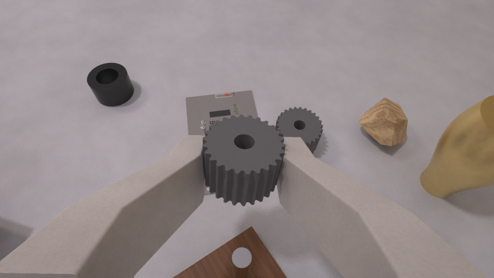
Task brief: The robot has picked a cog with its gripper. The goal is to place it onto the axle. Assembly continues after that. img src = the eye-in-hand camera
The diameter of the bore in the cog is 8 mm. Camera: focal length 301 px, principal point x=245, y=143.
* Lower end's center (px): x=240, y=174
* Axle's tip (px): x=241, y=257
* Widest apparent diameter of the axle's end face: 21 px
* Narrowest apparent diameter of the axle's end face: 20 px
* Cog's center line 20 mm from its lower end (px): x=244, y=141
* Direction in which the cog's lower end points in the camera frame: [-0.08, 0.70, 0.71]
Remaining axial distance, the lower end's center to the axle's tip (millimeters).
Unclear when looking along the axis: about 0 to 7 mm. A look from the side would help.
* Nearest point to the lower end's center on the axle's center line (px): x=241, y=254
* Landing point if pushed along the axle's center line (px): x=240, y=178
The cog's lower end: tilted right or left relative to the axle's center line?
Left
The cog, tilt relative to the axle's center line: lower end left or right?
Left
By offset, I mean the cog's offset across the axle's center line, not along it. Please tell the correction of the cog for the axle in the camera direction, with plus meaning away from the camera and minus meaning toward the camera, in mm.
-33.4 mm
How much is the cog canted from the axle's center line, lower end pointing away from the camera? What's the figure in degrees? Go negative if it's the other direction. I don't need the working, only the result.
-12
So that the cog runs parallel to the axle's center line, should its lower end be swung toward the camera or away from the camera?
Away
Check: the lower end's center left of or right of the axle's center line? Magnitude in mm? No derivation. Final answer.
Left, 1.1 mm
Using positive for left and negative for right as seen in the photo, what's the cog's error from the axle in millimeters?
+1.1 mm
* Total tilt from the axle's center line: 12°
